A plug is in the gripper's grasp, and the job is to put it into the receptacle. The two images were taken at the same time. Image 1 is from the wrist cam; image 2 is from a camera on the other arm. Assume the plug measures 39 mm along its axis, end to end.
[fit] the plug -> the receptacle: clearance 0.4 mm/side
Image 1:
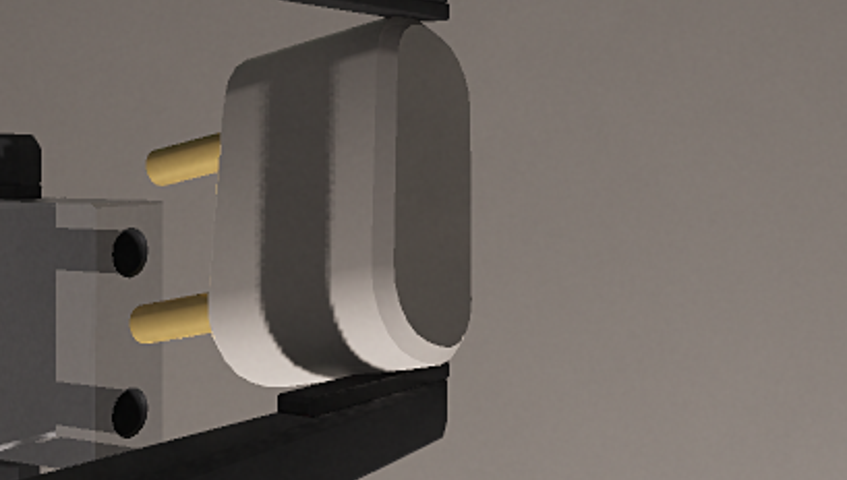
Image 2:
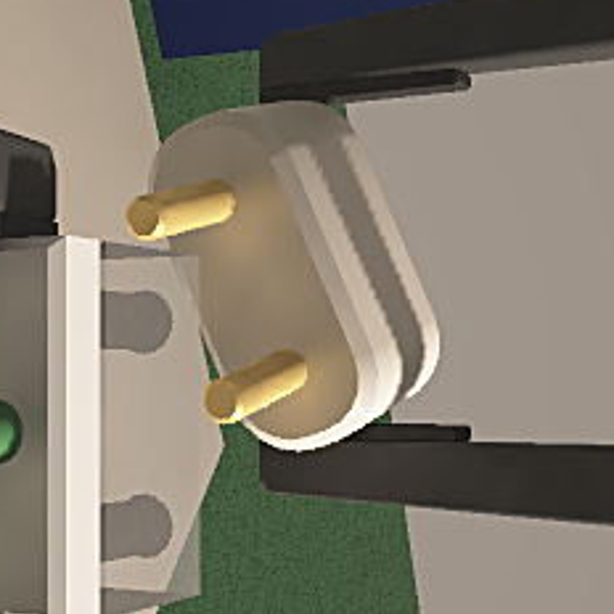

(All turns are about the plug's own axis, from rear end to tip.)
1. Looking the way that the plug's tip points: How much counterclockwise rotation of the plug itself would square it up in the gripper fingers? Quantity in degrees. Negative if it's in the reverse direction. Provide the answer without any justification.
19.7
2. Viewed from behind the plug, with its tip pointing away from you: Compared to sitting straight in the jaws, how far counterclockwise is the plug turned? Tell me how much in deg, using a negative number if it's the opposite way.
-19.7
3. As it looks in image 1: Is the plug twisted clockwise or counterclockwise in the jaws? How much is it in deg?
Clockwise, 19.7 degrees
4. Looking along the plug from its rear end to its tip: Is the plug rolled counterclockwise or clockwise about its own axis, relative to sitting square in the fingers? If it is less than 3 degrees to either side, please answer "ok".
Clockwise
